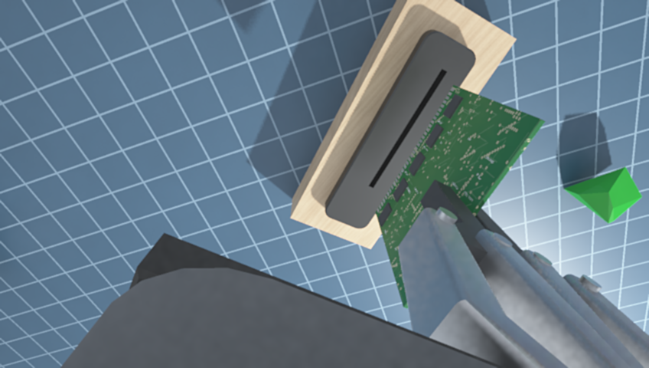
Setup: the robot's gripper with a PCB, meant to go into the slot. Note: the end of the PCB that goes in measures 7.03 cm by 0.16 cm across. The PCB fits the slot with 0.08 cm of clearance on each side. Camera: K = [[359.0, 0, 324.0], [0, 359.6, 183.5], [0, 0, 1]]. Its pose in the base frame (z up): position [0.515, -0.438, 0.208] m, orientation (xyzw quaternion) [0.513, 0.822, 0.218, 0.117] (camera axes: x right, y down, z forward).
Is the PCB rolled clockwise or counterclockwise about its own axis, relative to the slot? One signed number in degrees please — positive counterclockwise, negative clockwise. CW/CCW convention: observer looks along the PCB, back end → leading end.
0.0
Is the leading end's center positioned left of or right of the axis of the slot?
Left
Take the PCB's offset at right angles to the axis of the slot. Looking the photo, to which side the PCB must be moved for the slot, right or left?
Right
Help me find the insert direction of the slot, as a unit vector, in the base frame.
[0.00, 0.00, -1.00]
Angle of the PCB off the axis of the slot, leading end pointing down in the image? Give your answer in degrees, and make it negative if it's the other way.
6.0
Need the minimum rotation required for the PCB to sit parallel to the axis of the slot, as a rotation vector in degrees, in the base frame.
[-4, 5, 0]
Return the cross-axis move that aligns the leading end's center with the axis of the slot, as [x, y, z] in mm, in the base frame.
[-2.2, 0.0, 0.0]
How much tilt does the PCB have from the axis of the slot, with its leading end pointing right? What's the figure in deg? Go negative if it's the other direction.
1.6
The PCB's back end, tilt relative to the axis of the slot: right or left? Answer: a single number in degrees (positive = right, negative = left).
-1.6
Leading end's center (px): (412, 153)
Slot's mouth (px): (404, 133)
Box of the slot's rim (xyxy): [368, 68, 447, 188]
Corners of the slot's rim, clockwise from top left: (441, 68), (447, 71), (373, 188), (368, 186)
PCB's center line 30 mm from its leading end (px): (430, 176)
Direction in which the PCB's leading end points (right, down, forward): [0.00, -0.39, 0.92]
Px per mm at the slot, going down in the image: 1.8
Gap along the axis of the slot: 2.2 cm
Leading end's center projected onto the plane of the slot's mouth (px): (402, 136)
